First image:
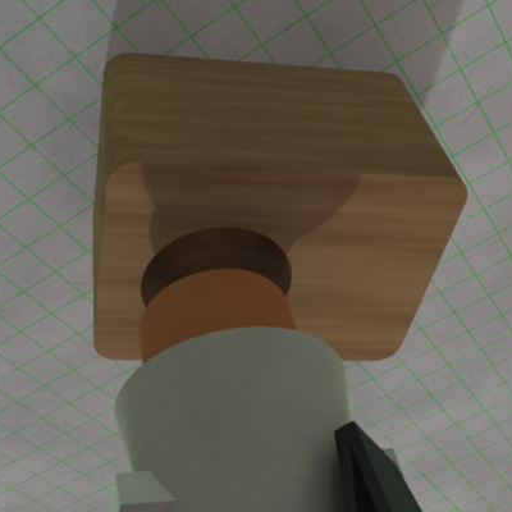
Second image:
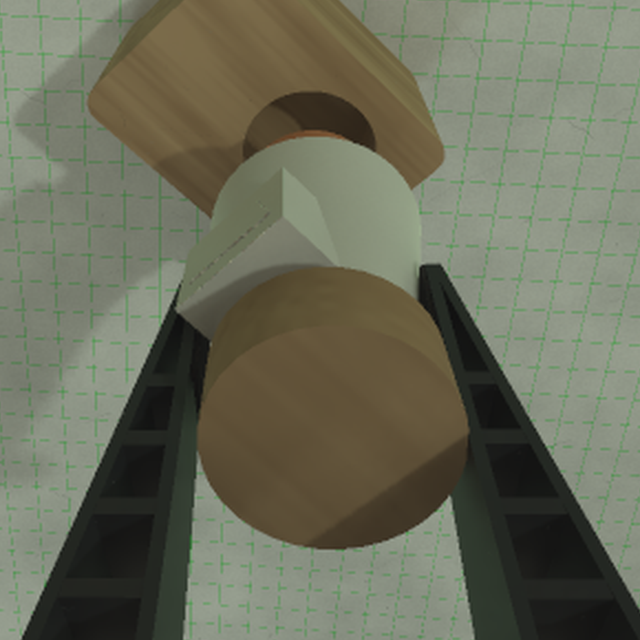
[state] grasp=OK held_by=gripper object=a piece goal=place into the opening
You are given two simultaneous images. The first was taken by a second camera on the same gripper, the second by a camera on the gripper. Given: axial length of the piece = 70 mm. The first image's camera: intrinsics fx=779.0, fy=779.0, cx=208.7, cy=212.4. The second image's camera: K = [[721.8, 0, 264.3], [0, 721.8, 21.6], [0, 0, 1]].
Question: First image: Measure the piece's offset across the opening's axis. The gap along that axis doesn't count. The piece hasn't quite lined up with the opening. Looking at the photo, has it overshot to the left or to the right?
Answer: It has overshot to the left.

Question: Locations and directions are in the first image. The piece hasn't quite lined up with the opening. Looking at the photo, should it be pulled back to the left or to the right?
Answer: It should be pulled back to the right.

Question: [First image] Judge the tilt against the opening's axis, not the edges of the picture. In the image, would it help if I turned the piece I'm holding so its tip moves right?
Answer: Yes

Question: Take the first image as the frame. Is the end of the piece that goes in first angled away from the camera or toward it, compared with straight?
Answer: toward

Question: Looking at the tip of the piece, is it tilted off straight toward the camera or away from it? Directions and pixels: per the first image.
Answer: Toward

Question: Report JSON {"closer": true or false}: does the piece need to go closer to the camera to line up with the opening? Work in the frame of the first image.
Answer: {"closer": false}

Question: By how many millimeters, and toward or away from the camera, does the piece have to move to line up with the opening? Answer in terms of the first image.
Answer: 3 mm away from the camera.
